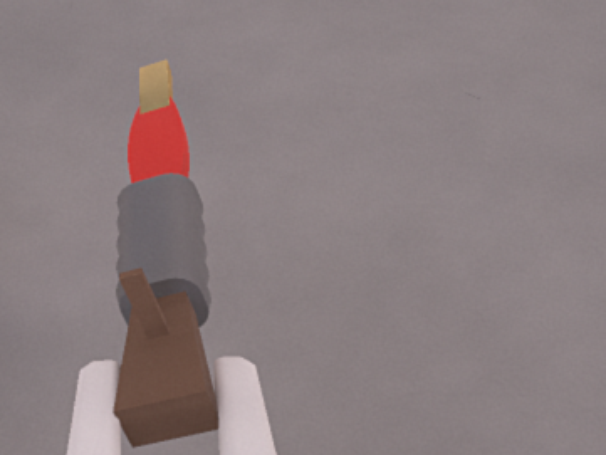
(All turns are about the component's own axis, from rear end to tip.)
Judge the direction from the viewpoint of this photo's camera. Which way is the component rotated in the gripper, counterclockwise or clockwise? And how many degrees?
17° counterclockwise
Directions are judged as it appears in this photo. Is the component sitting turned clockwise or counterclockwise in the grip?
Counterclockwise
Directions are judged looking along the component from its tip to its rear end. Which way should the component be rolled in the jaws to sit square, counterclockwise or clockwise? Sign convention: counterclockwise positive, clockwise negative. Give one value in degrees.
17
